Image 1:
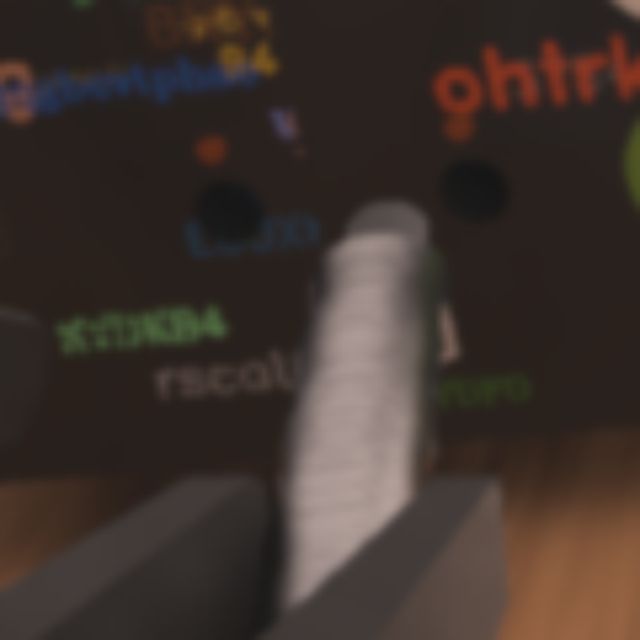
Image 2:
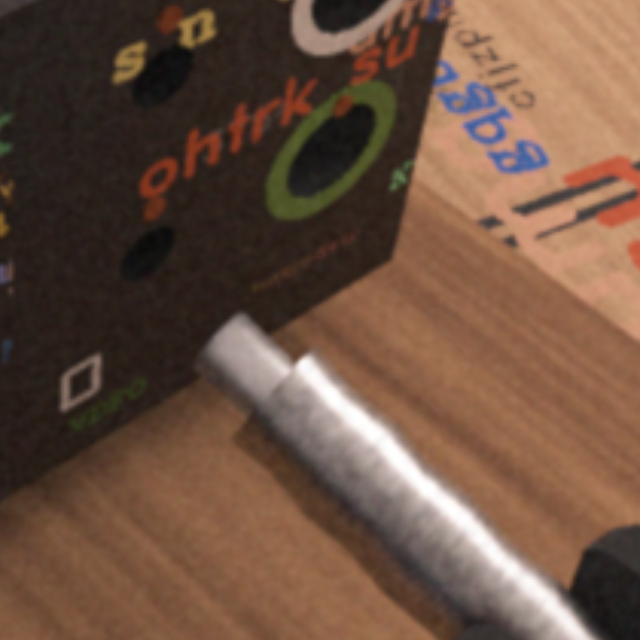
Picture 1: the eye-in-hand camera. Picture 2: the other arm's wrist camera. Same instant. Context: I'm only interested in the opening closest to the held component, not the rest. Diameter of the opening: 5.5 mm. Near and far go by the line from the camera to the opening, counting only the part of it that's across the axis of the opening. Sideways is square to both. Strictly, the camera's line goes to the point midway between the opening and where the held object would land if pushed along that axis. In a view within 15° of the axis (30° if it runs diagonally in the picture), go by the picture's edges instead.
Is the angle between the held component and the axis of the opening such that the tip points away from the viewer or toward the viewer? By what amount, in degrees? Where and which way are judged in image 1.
4° toward

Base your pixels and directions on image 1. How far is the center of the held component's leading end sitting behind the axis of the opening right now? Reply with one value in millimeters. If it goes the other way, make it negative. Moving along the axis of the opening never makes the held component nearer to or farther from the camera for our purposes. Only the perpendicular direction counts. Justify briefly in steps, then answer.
Image 1: tip at (389, 228), opening at (474, 191)
Image 2: tip at (216, 338), opening at (147, 254)
Let g be the gap along the axis, d the offset away from image 1's camera, and s the offset to the right in image 1
s ≈ -3.3 mm
In image 1 it looks 5.2 mm out along the axis: 0.53 g + 0.85 d + 0.02 s = 5.2
In image 2 it looks 7.7 mm out along the axis: 0.88 g + 0.15 d + 0.46 s = 7.7
Solving: g = 10.5 mm, d = -0.4 mm
=> -0.4

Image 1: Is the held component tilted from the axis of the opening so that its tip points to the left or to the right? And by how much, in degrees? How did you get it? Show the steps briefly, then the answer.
Tip at (389, 228)
20 mm back along its center line: (358, 444)
If it were straight, that would be at (268, 382)
The difference has a component of 110.4 px to the right
At about 16.26 px/mm, that's 110.4 / 16.26 = 6.8 mm
Its tail end leans asin(6.8 / 20) = 20° that way, so its tip points to the left
=> 20° left
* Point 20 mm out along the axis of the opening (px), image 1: (376, 326)
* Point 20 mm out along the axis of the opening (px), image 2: (320, 436)
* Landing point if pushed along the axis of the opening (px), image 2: (127, 244)
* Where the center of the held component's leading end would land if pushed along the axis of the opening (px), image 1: (440, 162)
